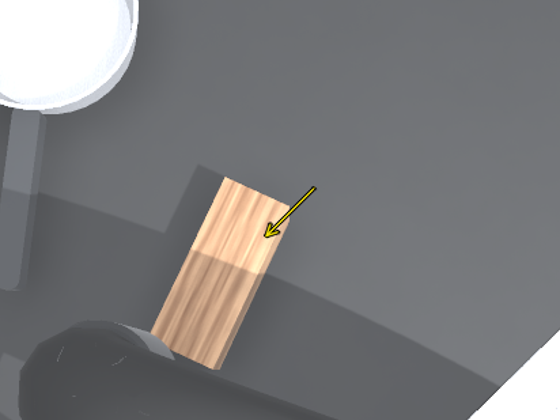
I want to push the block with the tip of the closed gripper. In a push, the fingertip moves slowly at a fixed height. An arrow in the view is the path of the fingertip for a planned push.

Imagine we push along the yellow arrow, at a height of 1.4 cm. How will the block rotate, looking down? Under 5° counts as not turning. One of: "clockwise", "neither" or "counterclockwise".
neither
